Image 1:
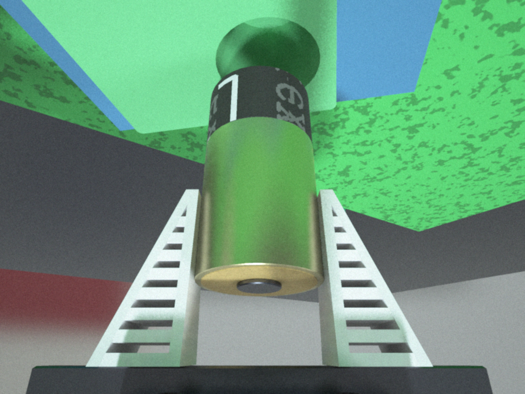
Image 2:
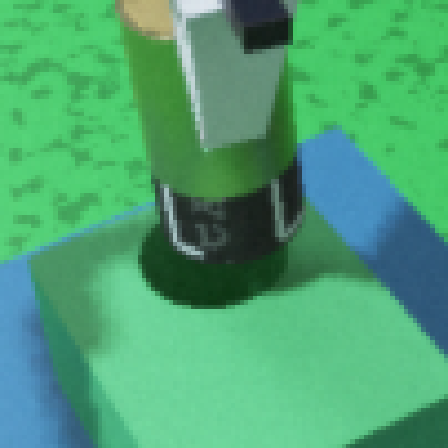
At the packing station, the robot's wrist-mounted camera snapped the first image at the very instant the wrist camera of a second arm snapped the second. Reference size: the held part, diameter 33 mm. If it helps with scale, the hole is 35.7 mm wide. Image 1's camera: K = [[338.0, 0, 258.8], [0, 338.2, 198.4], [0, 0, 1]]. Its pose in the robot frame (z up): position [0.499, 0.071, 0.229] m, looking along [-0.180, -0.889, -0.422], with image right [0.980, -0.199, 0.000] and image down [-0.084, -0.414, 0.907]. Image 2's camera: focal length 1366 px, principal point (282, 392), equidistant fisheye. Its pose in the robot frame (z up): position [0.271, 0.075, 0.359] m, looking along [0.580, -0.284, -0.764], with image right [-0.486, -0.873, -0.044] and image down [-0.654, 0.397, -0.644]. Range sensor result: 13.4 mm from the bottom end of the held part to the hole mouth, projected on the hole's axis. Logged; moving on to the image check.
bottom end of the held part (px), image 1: (259, 104)
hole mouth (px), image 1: (267, 64)
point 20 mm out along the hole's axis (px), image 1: (268, 110)
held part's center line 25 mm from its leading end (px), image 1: (259, 165)
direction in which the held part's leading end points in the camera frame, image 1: [0.00, -0.88, 0.47]
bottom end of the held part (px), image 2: (232, 213)
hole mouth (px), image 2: (213, 253)
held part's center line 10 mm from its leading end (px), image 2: (227, 181)
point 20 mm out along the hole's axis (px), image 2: (206, 189)
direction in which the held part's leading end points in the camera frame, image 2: [0.09, 0.63, 0.77]
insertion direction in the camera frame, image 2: [0.04, 0.64, 0.76]
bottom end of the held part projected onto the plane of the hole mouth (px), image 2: (236, 256)
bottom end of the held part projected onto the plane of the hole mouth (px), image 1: (259, 74)
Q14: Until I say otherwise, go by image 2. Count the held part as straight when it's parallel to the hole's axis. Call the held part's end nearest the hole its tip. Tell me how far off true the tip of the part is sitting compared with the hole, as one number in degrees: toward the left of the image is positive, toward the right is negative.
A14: -3°
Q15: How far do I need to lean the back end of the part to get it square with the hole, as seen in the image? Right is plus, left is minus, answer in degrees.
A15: 3°
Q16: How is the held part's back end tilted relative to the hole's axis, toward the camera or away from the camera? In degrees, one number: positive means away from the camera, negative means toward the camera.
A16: -1
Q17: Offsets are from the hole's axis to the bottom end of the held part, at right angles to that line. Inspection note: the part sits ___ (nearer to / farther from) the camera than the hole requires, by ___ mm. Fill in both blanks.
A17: Nearer to, 1.7 mm
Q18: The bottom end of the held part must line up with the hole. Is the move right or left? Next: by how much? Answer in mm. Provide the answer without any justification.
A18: left, 5.3 mm
